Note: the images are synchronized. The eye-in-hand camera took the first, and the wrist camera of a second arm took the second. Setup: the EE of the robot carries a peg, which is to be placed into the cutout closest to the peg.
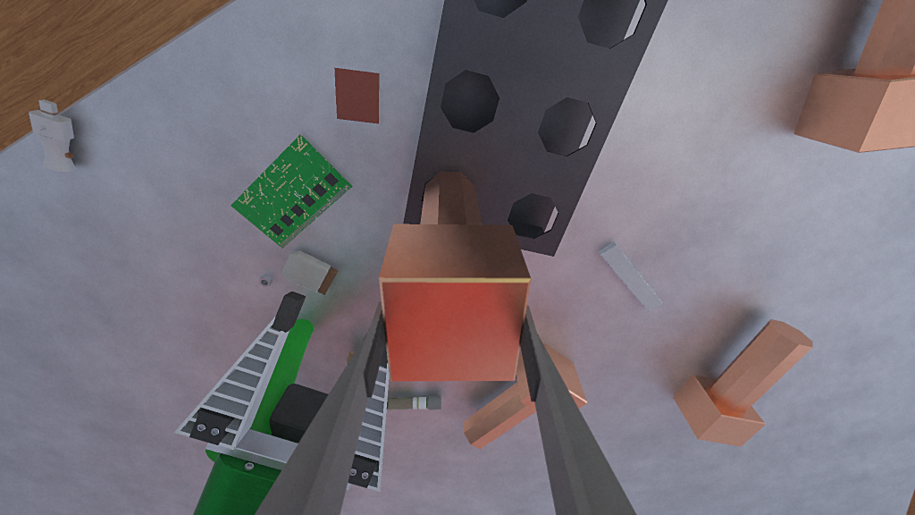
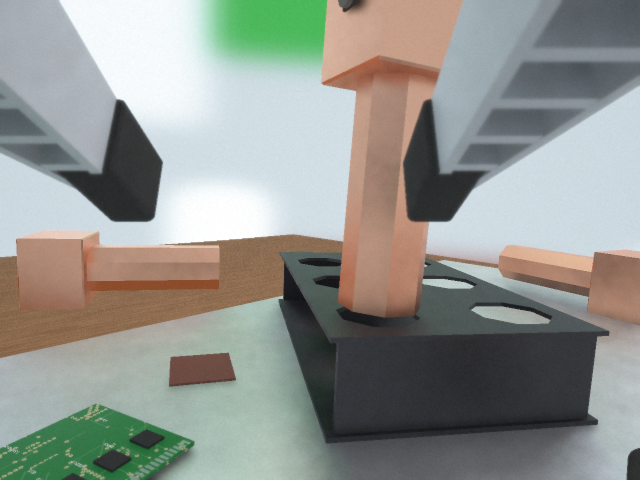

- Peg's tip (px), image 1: [449, 195]
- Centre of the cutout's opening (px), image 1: [446, 197]
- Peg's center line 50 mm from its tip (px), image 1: [450, 228]
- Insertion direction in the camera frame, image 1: [0.01, -0.51, 0.86]
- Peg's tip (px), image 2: [378, 305]
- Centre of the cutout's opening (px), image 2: [377, 314]
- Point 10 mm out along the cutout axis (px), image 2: [378, 291]
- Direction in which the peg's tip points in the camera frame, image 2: [-0.08, 0.99, 0.12]
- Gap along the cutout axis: 2.8 mm
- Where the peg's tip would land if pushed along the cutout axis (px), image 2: [378, 311]
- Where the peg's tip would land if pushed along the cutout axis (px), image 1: [450, 193]

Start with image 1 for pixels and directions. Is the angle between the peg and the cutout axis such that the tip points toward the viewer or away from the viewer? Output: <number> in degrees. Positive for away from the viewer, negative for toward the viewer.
0

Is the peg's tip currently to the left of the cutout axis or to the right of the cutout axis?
Right

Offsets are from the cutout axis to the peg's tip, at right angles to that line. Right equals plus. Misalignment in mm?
2.0 mm

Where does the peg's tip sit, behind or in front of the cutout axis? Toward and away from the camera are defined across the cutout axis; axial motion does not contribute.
In front

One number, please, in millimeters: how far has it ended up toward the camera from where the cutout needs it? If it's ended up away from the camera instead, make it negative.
+2.9 mm

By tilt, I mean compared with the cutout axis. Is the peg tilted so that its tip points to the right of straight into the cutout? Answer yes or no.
no

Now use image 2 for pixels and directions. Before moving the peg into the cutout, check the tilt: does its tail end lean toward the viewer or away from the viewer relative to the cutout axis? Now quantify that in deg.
Away, 1 degree

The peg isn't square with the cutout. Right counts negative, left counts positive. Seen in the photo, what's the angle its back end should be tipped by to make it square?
2°

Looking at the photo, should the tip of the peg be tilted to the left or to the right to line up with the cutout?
To the right.
